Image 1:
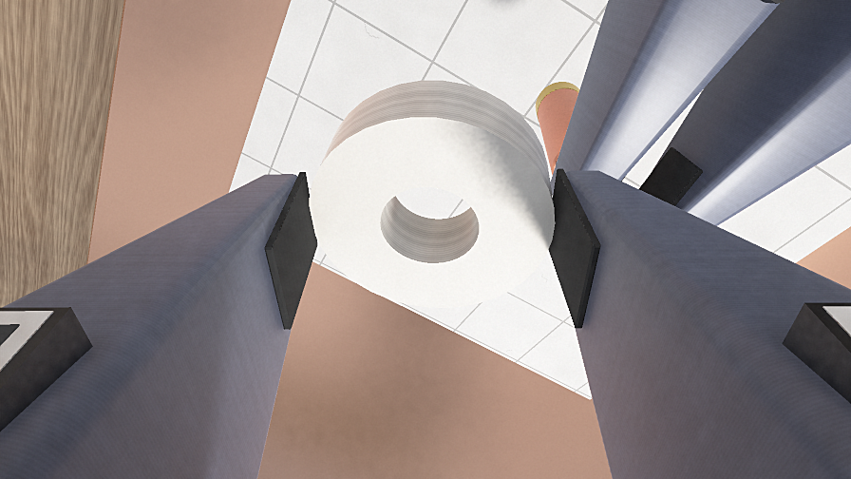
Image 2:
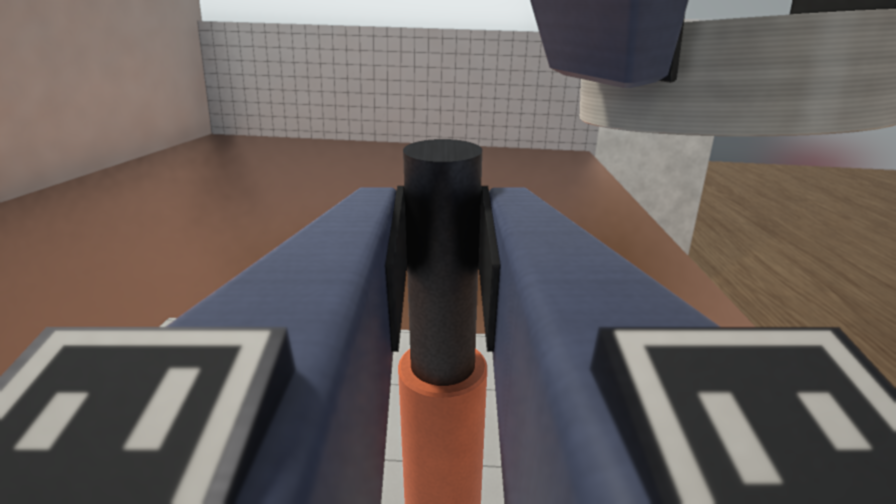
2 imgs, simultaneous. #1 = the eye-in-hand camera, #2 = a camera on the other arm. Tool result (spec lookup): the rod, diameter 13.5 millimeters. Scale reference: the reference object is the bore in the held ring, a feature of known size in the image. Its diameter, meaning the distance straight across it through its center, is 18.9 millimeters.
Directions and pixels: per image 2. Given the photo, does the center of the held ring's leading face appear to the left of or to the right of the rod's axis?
right
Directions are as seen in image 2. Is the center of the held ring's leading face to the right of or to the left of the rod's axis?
right
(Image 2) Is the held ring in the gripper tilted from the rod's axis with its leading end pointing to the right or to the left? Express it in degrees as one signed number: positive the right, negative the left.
4
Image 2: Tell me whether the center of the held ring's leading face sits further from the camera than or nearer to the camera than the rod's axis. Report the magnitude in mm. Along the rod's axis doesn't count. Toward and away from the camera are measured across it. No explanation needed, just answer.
further, 13 mm
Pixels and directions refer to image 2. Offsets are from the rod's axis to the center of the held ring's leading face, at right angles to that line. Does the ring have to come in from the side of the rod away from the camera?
Yes
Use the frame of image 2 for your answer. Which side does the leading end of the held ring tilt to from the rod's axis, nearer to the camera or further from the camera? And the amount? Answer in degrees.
nearer, 6°
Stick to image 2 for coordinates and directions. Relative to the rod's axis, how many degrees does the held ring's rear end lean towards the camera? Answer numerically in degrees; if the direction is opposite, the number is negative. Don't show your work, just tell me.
-6
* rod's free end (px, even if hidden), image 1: (615, 255)
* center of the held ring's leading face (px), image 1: (435, 184)
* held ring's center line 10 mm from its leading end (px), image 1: (431, 214)
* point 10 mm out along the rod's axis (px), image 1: (625, 283)
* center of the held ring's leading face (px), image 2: (723, 115)
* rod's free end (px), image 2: (442, 149)
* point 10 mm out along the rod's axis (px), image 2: (442, 88)
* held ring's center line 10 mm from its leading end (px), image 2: (731, 51)
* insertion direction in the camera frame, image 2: [0.00, 0.89, 0.45]
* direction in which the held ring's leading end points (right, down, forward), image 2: [0.05, 0.94, 0.34]
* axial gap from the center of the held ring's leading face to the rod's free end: 6 mm
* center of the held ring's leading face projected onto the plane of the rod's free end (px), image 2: (715, 148)
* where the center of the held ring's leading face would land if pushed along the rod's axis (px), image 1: (437, 172)
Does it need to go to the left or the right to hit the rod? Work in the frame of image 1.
right
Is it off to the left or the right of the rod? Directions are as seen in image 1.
left
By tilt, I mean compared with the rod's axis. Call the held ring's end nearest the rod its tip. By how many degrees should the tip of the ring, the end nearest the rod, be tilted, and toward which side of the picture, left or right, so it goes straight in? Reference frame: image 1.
2° to the left
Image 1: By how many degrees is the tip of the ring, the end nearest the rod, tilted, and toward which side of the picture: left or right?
2° to the right
